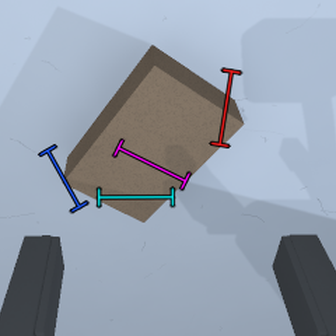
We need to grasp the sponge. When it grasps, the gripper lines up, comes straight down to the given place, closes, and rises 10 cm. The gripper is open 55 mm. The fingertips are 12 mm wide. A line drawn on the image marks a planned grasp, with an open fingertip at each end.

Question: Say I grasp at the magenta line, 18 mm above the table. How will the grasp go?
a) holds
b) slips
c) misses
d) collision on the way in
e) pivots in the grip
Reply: d
